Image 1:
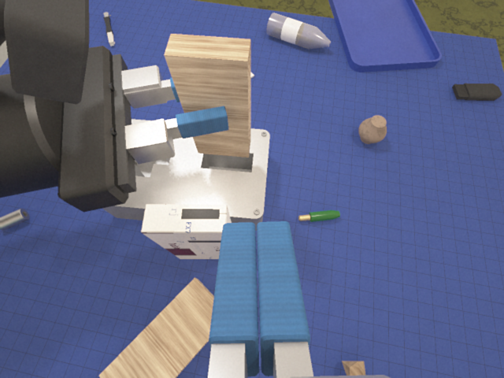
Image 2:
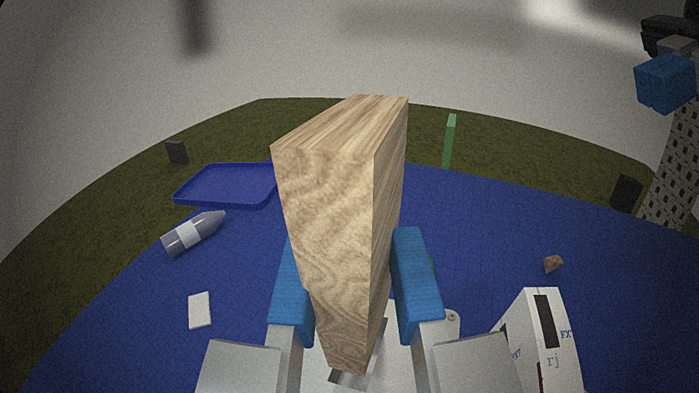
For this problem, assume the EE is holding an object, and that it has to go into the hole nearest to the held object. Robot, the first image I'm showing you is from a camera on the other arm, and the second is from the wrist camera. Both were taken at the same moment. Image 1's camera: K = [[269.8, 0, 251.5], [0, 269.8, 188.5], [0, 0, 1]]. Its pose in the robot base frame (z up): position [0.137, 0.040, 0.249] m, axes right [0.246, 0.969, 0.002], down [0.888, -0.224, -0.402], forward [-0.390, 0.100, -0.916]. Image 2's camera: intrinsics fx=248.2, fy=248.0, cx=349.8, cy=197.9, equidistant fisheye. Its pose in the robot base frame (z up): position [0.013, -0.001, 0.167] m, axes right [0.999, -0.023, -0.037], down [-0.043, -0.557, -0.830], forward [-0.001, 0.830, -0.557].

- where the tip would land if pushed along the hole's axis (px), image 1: (227, 161)
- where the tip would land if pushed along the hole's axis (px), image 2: (361, 349)
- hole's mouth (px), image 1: (227, 160)
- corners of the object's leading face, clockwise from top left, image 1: (201, 137), (250, 141), (248, 157), (198, 153)
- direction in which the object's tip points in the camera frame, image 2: [0.03, 0.83, 0.56]
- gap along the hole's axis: 23 mm
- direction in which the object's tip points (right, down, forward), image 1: [0.00, 0.40, 0.92]
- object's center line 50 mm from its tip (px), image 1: (217, 105)

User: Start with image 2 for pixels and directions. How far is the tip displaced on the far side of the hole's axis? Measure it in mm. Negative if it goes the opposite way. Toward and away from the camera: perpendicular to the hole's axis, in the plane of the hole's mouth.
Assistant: -1
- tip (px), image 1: (224, 147)
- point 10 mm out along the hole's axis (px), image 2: (360, 341)
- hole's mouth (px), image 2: (360, 348)
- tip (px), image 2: (361, 331)

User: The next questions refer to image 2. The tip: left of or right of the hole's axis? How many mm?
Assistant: right, 1 mm
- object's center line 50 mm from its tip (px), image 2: (361, 259)
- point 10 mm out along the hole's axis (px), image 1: (226, 154)

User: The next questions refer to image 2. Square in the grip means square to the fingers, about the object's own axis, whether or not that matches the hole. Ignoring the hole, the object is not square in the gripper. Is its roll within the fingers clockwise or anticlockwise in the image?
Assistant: Clockwise
